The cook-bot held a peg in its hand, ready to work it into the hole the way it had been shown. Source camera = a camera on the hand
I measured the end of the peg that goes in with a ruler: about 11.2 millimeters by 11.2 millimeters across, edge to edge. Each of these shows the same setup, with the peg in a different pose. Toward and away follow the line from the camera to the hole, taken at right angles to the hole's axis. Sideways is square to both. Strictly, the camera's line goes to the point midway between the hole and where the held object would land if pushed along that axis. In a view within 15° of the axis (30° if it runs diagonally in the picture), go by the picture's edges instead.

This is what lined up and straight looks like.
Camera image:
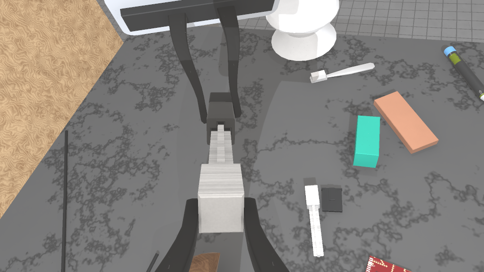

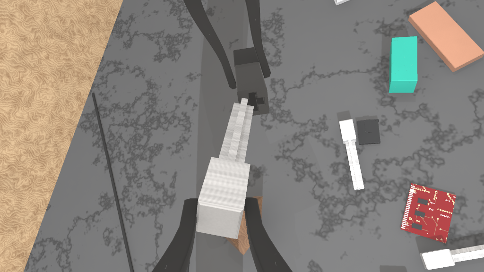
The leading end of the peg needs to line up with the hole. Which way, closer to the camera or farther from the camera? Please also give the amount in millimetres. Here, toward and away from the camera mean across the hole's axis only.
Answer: 0.5 mm closer
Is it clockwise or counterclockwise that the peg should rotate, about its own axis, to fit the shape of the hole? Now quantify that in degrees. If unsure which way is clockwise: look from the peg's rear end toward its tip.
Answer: 17 deg counterclockwise

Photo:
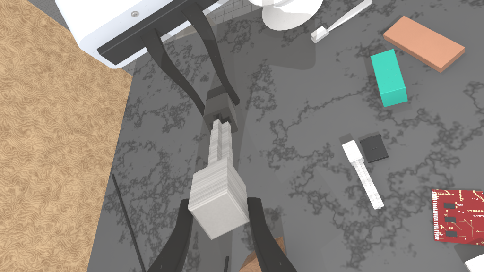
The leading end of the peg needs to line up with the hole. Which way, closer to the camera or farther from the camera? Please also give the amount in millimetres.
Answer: 0.1 mm closer
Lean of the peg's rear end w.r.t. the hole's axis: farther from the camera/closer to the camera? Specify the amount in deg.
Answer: 3 deg farther
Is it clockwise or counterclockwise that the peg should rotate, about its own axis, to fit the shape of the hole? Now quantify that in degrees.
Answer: 8 deg clockwise

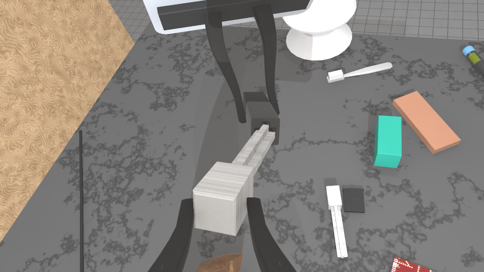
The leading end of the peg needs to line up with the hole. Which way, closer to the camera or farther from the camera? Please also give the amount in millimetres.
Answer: 0.1 mm closer
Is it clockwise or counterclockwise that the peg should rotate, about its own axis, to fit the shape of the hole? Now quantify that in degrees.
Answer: 0 deg

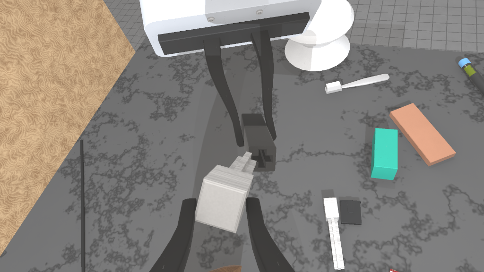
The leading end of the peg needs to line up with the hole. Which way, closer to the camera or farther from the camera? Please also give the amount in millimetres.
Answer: 2.3 mm farther
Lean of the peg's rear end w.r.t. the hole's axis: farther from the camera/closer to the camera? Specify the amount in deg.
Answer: 16 deg closer
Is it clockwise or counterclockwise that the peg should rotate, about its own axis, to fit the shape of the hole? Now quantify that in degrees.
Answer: 13 deg counterclockwise

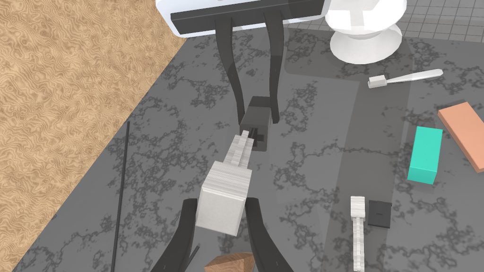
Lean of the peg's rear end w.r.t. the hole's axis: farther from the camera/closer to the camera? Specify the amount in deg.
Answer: 3 deg closer
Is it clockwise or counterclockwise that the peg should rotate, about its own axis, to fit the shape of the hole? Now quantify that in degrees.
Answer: 11 deg counterclockwise

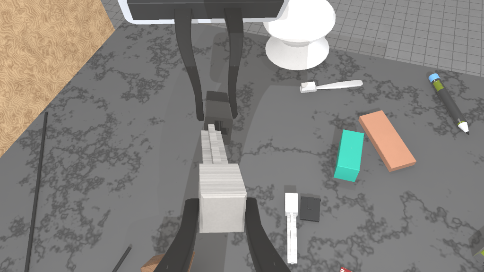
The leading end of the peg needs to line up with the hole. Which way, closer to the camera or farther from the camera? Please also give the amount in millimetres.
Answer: 0.2 mm farther
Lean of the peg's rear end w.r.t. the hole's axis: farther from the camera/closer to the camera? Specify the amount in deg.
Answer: 0 deg
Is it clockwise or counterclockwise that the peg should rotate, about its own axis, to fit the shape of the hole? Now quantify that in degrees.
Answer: 4 deg clockwise

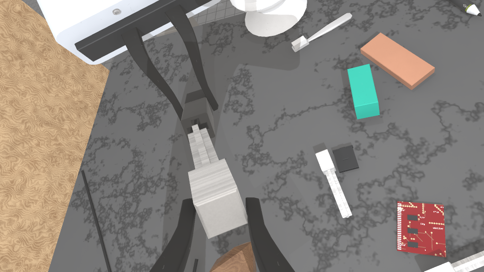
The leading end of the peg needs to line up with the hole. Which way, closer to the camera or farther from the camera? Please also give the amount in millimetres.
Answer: 0.2 mm farther
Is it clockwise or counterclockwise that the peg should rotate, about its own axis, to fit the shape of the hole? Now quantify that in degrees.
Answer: 0 deg
